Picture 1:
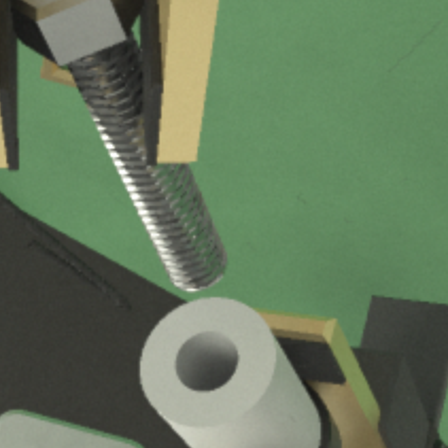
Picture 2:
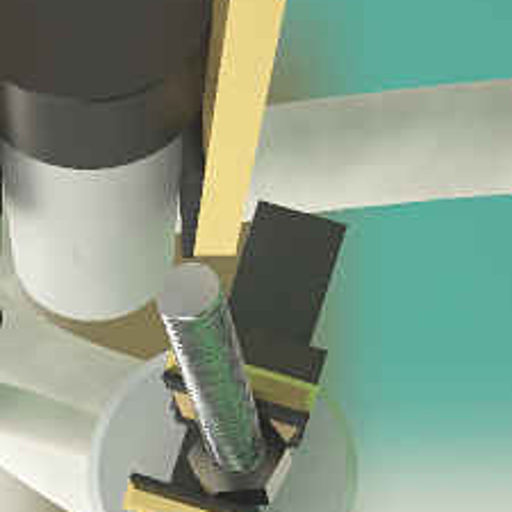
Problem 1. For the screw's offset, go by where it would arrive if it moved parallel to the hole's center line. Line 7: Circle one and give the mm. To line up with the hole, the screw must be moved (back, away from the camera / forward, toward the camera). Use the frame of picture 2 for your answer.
Back, away from the camera, 2.0 mm

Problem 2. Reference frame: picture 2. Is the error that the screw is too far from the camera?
No

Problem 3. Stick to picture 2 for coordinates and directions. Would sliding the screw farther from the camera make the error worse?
No

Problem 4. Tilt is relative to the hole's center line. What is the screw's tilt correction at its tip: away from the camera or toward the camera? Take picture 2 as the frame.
The tip needs 4° toward the camera.

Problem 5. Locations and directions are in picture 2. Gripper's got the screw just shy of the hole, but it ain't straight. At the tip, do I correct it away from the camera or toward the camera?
Toward

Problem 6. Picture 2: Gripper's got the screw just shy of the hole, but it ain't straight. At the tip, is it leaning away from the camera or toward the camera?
Away

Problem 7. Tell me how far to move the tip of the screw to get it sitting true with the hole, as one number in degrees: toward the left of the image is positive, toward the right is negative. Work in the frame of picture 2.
-13°

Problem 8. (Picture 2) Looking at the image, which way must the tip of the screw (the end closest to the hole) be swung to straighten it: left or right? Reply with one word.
right

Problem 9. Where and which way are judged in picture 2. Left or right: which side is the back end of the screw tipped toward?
Right

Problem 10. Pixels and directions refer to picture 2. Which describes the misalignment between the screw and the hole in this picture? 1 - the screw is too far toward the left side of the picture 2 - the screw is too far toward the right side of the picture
2

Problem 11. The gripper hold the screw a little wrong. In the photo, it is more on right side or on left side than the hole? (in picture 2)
Right side
